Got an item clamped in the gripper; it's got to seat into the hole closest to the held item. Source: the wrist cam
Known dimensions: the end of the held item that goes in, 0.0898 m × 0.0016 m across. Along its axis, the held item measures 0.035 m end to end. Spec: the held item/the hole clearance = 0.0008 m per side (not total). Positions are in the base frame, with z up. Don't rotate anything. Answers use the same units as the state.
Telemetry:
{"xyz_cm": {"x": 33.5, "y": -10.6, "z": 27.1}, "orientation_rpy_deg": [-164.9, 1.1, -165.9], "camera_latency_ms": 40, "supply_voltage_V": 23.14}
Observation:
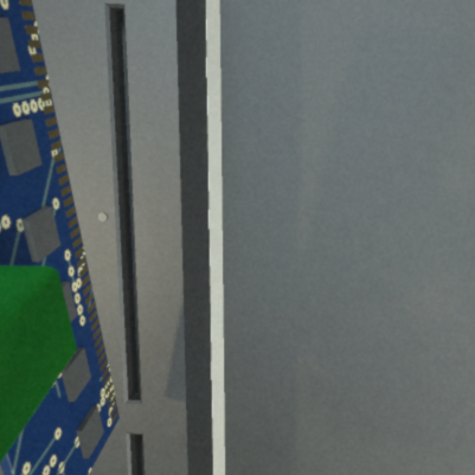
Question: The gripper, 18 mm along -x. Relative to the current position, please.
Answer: {"x": -1.8, "y": 0.0, "z": 0.0}

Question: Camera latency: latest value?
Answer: 40 ms
